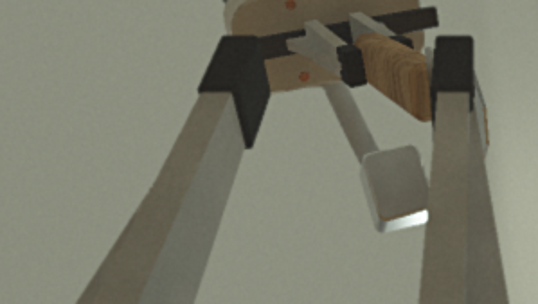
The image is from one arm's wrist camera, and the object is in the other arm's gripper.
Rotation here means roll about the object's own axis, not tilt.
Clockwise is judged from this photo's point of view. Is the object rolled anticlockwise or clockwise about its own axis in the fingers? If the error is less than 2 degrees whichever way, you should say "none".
Clockwise

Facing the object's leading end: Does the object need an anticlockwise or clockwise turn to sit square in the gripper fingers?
Anticlockwise

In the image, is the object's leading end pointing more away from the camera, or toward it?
Toward
